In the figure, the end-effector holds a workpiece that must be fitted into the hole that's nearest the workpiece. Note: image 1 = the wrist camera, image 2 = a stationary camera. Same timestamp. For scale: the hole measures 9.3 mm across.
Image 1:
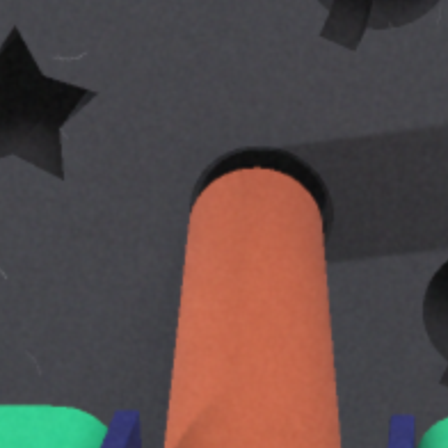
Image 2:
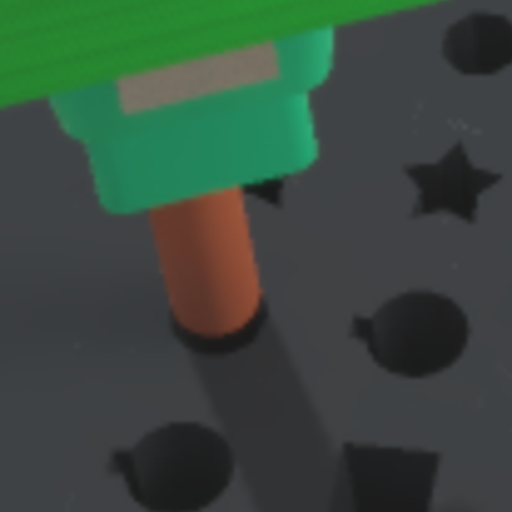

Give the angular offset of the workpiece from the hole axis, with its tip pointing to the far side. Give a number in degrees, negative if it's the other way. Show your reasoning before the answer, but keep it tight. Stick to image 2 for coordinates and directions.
Tip at [214, 294]
10 mm back along its center line: [204, 246]
If it were straight, that would be at [202, 236]
The difference has a component of 10.0 px to the near side
At about 8.21 px/mm, that's 10.0 / 8.21 = 1.2 mm
Its back end leans asin(1.2 / 10) = 7° that way, so its tip points to the far side
Final answer: 7
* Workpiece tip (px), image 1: [255, 230]
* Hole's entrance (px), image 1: [261, 213]
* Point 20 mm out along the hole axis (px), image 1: [220, 339]
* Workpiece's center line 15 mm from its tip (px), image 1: [254, 326]
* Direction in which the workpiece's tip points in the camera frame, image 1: [-0.13, -0.38, 0.92]
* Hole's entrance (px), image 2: [218, 314]
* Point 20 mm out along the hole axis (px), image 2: [192, 196]
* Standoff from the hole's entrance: 3.3 mm
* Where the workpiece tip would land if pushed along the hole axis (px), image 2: [219, 313]
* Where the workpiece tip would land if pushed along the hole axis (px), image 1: [261, 211]
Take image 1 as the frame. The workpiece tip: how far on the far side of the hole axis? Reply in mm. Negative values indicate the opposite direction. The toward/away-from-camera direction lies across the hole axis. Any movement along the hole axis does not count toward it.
-0.1
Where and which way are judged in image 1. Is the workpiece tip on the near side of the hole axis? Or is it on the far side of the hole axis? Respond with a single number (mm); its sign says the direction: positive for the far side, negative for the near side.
-0.1
